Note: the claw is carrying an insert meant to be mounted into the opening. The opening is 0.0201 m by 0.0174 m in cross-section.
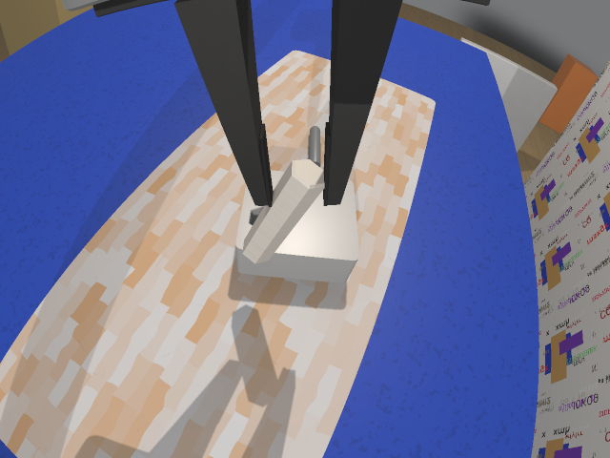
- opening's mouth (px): (264, 218)
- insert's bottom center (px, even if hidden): (255, 251)
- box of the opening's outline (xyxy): [249, 206, 278, 230]
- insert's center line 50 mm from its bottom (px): (292, 196)
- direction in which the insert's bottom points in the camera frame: [-0.44, 0.53, 0.73]
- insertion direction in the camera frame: [-0.14, 0.58, 0.80]
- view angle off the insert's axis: 35 deg
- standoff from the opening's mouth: 7.7 mm
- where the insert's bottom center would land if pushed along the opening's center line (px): (255, 258)
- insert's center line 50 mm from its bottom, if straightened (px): (258, 189)

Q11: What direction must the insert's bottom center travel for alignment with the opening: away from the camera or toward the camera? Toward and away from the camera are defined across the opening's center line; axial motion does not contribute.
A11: away

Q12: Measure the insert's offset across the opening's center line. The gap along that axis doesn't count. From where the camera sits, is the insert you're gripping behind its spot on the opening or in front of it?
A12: In front

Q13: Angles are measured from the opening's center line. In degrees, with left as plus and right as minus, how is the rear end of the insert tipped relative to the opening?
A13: -18°

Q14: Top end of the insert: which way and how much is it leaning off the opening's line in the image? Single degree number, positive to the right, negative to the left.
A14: 18°

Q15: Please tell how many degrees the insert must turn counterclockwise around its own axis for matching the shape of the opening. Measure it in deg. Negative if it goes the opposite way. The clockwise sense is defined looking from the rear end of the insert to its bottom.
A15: -2
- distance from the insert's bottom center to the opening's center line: 29.5 mm
